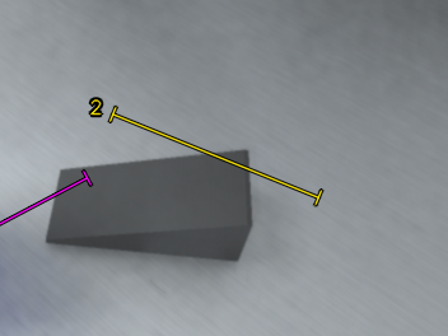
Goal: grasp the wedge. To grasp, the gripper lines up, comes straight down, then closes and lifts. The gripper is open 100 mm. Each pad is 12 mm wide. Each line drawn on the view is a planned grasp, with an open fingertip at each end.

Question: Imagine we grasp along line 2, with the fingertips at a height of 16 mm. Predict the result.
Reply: It slips out as the fingers close.
